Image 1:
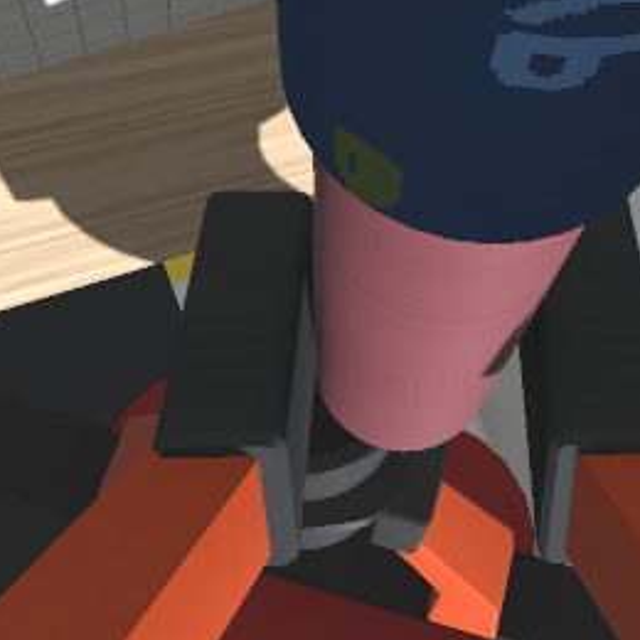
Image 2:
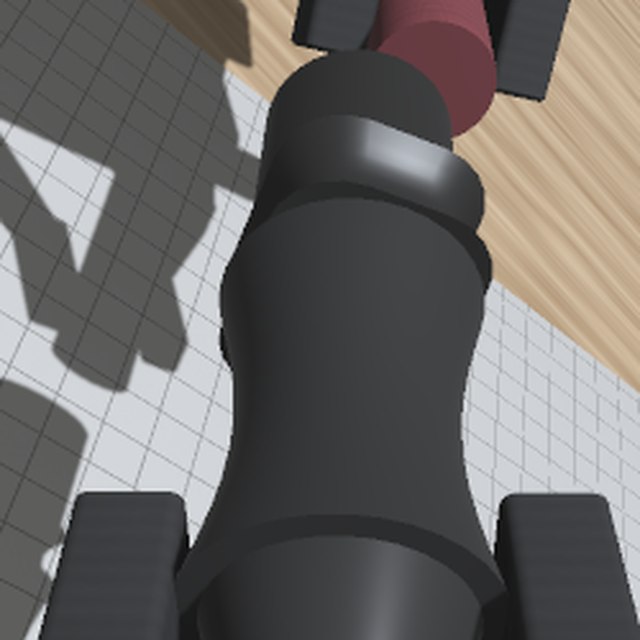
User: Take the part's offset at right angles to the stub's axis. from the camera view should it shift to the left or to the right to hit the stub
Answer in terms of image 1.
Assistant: to the right
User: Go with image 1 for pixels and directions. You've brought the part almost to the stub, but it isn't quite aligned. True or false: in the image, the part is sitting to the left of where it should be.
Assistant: True
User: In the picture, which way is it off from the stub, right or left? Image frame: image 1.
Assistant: left
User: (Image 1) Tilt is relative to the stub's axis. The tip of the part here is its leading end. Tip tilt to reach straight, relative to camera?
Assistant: 2° away from the camera.
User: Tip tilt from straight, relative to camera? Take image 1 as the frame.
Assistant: 2° toward the camera.
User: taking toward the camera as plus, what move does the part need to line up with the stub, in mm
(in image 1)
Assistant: +2 mm
